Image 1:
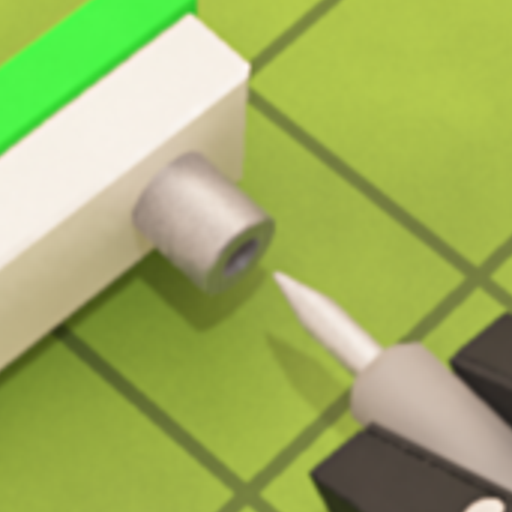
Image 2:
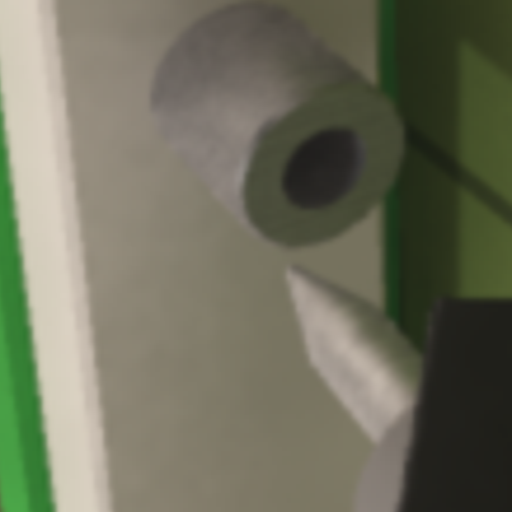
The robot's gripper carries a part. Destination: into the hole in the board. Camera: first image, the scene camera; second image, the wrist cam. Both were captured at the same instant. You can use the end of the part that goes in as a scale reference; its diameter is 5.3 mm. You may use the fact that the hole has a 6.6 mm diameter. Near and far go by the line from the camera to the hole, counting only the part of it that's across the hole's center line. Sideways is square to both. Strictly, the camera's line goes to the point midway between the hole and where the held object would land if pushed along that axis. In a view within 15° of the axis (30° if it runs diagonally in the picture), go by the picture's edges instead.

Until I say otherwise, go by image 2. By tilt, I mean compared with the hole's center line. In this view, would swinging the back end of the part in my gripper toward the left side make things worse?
Yes
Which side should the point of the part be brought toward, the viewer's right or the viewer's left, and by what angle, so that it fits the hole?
The viewer's left, 2°
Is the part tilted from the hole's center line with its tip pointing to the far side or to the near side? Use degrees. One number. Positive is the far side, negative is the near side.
-1
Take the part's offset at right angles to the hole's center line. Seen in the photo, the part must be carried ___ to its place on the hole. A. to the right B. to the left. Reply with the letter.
A
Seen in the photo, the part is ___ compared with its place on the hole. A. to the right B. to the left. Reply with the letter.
B
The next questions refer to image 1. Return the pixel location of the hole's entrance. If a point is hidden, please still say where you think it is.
(241, 257)
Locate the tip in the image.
(276, 274)
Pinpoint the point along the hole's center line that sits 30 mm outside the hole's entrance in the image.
(403, 406)
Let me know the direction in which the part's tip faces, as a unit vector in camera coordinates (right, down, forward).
[-0.64, -0.65, 0.40]
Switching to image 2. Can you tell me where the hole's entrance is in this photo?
(324, 168)
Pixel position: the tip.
(291, 269)
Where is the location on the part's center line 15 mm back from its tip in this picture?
(403, 404)
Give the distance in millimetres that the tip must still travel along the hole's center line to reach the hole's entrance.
8 mm
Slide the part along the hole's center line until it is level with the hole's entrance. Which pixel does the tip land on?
(239, 213)
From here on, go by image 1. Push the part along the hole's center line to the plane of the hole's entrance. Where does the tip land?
(235, 237)
